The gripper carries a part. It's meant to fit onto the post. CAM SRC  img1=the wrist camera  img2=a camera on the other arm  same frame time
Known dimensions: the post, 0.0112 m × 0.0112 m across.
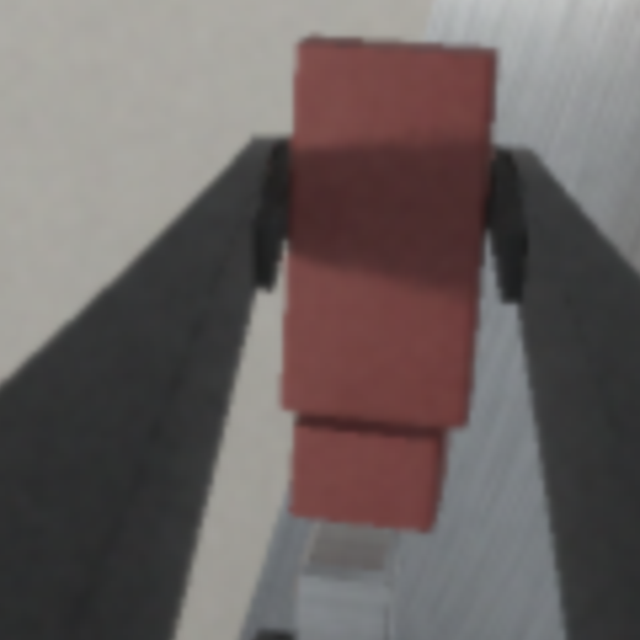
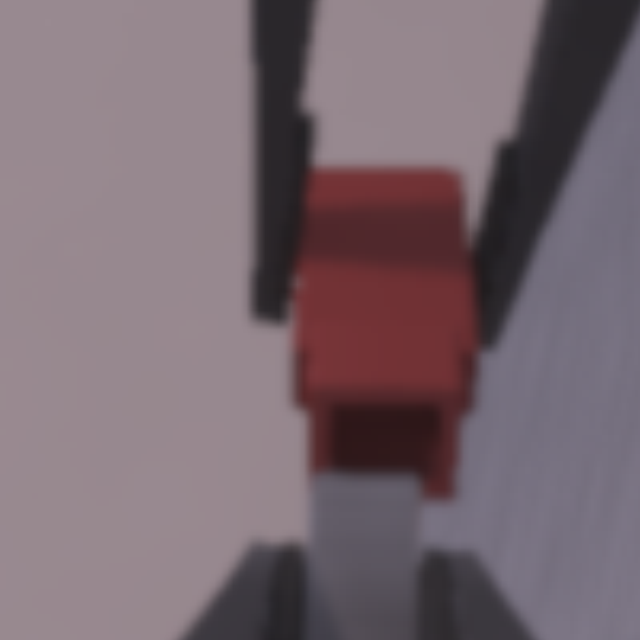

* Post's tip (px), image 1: (351, 546)
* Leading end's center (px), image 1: (370, 494)
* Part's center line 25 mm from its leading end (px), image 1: (384, 293)
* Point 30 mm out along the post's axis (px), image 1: (364, 323)
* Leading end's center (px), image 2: (384, 447)
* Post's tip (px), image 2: (363, 505)
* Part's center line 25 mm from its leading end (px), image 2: (384, 313)
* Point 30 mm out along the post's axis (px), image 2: (369, 314)
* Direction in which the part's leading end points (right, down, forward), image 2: [-0.06, 0.63, -0.77]
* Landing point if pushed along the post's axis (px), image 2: (382, 503)
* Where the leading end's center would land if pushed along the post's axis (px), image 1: (366, 550)
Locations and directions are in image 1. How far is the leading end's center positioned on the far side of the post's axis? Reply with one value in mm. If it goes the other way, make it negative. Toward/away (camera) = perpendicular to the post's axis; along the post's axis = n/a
-1
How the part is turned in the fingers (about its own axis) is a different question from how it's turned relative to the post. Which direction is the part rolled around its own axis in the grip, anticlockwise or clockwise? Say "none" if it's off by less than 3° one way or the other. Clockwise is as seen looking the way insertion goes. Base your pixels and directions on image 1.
Clockwise
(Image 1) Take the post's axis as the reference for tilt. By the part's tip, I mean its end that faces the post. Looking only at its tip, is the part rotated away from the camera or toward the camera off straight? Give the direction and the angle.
Toward the camera, 6°
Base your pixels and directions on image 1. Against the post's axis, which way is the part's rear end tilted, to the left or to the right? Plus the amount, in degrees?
0°
